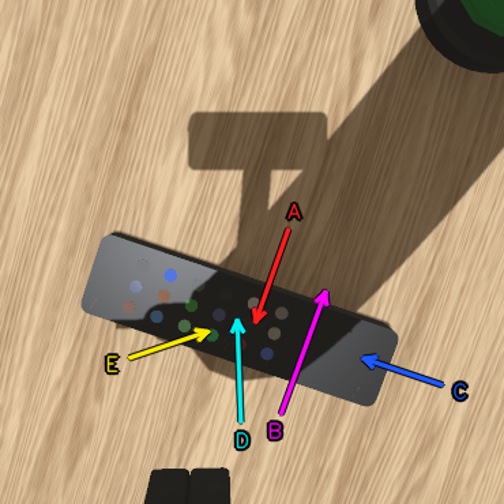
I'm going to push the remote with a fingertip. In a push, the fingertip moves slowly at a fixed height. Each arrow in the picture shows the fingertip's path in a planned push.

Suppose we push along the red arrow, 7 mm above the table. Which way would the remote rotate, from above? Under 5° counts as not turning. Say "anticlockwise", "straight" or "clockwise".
clockwise

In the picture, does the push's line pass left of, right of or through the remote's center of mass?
Right of it

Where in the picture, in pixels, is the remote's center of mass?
[239, 317]

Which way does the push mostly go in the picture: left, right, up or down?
down

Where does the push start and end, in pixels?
From [288, 229] to [255, 321]
